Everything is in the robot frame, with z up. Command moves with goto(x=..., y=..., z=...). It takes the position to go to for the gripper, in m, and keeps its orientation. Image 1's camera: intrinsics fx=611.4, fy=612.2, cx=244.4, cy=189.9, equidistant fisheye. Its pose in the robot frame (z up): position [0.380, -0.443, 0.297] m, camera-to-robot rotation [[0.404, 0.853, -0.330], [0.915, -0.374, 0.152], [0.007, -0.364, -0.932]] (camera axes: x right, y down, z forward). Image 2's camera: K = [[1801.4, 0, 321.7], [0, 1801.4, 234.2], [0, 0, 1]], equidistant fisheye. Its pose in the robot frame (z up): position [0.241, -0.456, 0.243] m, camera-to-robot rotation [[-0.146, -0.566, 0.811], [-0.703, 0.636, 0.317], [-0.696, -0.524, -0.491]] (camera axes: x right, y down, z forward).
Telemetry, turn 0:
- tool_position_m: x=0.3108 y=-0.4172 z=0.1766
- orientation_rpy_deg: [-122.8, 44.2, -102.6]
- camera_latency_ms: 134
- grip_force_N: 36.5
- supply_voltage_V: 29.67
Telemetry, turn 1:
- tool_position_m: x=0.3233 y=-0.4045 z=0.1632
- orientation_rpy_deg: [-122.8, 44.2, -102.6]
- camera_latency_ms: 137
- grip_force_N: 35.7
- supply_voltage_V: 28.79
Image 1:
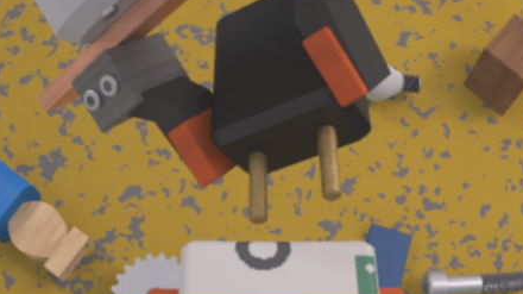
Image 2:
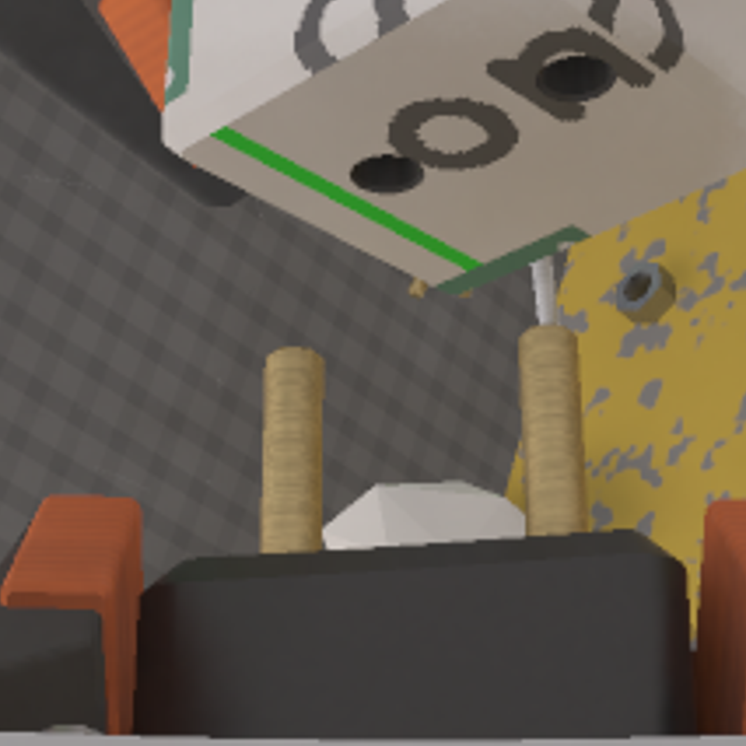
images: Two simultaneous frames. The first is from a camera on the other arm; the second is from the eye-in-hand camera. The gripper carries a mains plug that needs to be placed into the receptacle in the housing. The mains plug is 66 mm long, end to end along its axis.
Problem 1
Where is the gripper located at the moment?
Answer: x=0.3233 y=-0.4045 z=0.1632
